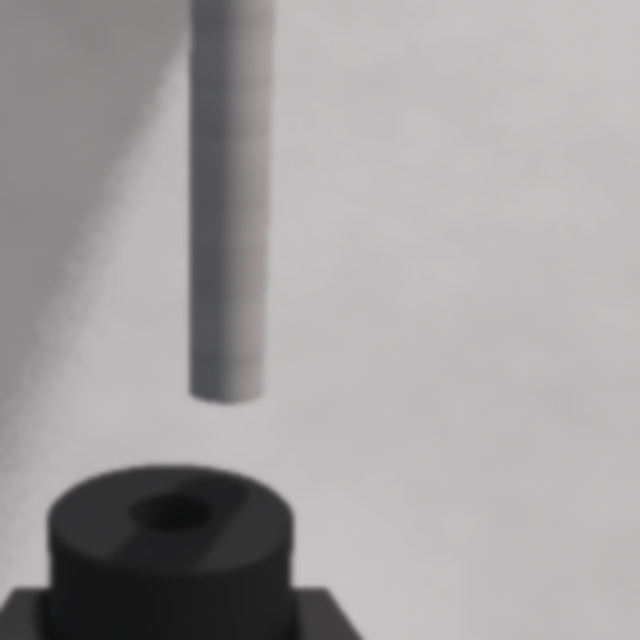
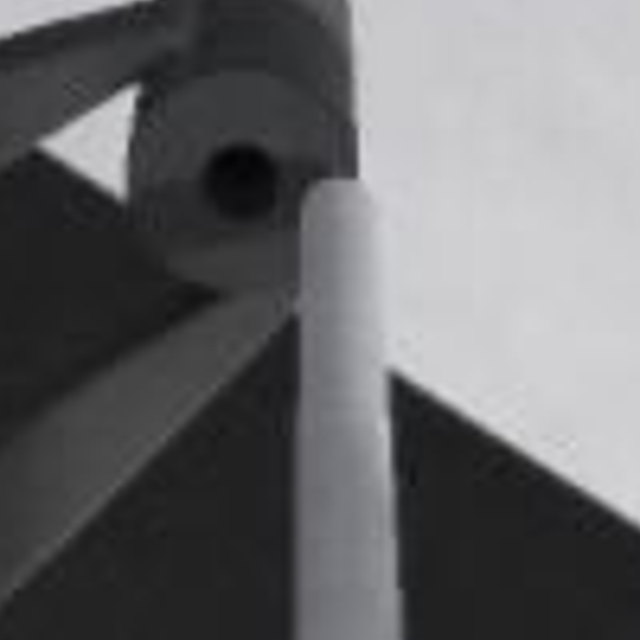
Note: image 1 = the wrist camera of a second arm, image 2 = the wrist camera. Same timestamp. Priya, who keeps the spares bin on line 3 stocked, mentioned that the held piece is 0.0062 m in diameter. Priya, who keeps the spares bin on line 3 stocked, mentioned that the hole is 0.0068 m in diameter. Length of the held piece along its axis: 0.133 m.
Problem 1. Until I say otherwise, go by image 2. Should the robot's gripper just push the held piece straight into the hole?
Not yet. Move the held piece 8.2 mm left. Then slide it straight in.
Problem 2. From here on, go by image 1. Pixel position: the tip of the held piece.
(226, 390)
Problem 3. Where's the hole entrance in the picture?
(170, 512)
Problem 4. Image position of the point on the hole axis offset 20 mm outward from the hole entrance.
(170, 267)
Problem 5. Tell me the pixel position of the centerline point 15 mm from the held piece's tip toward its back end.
(229, 208)
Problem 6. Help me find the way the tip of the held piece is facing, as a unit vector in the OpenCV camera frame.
[0.00, 0.90, 0.43]
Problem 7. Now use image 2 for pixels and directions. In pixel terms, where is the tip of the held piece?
(339, 214)
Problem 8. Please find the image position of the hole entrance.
(241, 182)
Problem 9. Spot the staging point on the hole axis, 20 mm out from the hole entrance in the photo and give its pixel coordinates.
(235, 269)
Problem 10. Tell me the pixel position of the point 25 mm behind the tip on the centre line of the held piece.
(341, 331)
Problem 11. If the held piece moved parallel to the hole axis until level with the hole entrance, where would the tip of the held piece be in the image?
(338, 182)
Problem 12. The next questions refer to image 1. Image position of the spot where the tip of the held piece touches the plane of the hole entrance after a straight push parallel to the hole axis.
(224, 476)
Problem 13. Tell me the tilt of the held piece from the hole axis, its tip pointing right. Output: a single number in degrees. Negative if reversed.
0
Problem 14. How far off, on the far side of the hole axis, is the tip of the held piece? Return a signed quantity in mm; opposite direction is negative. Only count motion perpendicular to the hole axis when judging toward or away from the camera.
6.9
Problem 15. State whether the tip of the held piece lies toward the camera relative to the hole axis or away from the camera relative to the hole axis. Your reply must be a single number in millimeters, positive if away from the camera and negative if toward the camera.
6.9
